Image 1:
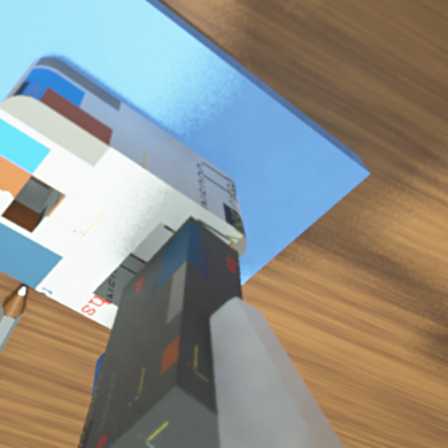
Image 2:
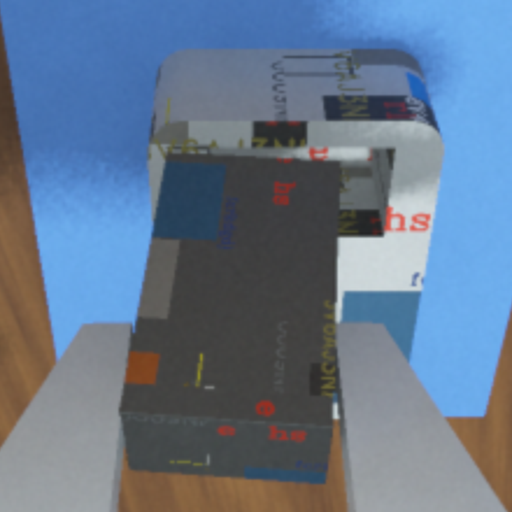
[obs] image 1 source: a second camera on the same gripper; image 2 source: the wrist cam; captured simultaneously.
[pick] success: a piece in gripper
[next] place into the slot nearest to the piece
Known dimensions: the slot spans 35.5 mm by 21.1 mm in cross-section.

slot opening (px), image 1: (152, 275)
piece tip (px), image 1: (179, 269)
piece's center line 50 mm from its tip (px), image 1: (161, 427)
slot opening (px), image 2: (298, 194)
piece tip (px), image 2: (252, 189)
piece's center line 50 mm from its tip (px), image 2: (230, 411)
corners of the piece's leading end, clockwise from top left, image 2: (166, 150), (340, 160), (333, 226), (172, 216)
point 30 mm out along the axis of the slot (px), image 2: (307, 294)
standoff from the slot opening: 3.0 mm
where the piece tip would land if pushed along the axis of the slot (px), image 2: (252, 180)
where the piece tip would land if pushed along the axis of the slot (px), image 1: (179, 262)
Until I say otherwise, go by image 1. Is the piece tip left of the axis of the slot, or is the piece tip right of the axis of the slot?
right
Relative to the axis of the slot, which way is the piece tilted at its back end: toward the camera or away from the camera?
toward
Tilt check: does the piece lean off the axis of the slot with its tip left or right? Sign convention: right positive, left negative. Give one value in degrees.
5
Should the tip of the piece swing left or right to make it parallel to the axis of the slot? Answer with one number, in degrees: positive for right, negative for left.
-5
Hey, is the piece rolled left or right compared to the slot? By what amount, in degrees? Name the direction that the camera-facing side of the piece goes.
0°
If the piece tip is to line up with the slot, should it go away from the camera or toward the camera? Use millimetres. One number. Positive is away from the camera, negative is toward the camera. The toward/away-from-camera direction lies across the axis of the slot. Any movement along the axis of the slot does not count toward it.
5.3
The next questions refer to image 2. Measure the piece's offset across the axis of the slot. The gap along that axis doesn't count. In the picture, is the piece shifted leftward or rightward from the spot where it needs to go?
It's shifted leftward.
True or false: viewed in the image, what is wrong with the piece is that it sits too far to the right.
False
